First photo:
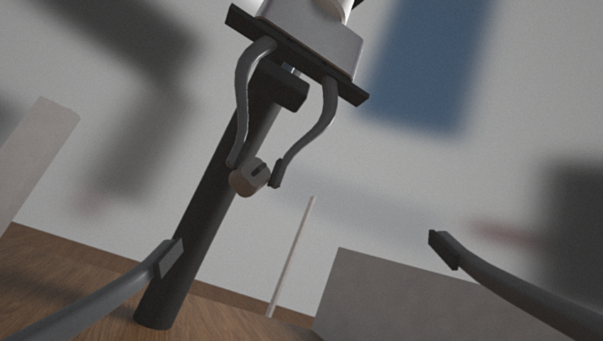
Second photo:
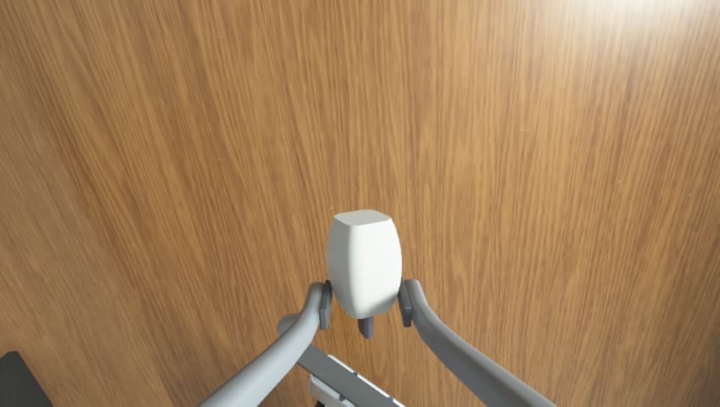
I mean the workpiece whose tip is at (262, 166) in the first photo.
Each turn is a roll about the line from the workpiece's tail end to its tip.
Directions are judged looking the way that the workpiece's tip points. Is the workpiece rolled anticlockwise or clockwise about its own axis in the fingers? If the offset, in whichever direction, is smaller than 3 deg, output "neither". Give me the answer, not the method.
Anticlockwise

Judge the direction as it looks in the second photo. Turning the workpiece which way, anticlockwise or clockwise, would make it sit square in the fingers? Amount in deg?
26 deg clockwise

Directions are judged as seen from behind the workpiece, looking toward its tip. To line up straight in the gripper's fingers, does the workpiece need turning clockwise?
Yes
